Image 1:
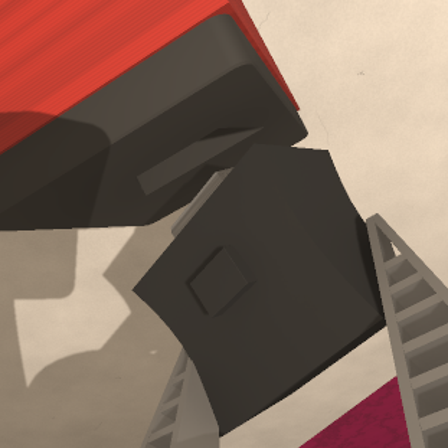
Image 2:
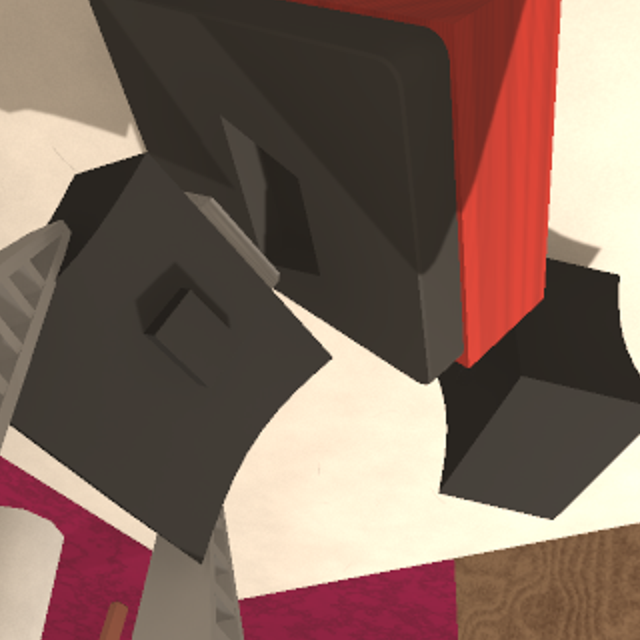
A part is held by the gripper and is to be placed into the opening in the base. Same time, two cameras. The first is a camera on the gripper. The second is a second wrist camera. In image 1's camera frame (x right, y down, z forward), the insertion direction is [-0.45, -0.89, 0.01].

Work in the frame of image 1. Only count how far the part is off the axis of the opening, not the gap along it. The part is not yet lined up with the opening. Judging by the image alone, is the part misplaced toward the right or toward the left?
Toward the right
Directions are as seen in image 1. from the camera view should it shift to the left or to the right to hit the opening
to the left
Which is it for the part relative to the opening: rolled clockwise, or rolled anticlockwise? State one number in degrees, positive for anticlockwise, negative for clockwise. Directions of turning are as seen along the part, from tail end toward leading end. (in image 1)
22
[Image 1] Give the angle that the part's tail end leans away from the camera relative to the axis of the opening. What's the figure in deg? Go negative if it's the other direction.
-15
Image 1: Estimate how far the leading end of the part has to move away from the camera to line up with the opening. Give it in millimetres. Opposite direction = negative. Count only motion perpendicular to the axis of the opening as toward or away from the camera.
-2
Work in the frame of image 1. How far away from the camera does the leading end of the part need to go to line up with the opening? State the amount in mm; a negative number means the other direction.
-2
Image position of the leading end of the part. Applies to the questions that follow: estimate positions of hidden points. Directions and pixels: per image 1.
[214, 199]
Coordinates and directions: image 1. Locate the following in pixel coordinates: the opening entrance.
[190, 158]
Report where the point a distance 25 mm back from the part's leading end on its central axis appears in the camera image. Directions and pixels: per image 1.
[265, 274]
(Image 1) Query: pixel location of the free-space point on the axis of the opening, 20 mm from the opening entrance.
[224, 226]
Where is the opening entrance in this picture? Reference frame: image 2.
[275, 211]
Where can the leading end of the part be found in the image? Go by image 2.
[223, 238]
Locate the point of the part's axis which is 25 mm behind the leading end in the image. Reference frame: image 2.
[148, 334]
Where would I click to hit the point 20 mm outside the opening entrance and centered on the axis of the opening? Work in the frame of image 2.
[199, 263]
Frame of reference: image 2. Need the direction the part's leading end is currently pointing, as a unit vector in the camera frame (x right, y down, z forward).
[0.54, -0.74, 0.39]
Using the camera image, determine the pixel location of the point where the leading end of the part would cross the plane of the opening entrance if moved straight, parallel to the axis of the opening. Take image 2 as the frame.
[268, 208]
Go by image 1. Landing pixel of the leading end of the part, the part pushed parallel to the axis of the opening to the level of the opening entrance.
[193, 159]
